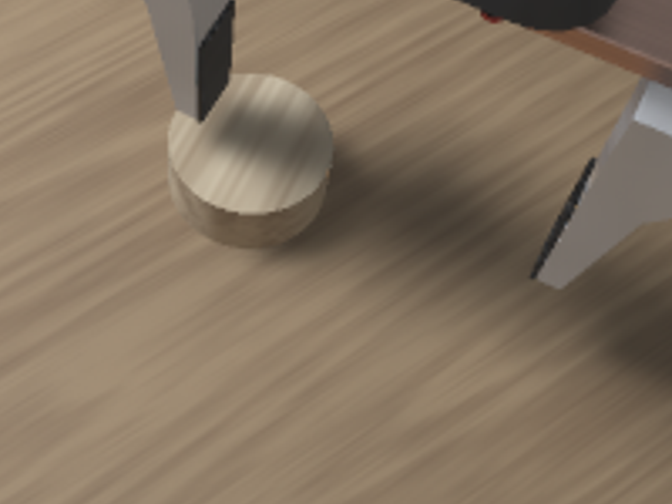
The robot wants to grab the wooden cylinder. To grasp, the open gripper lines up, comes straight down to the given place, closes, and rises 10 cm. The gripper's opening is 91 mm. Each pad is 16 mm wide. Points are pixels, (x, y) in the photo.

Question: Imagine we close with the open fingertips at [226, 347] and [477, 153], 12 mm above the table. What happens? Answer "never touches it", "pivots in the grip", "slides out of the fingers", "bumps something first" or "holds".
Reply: never touches it
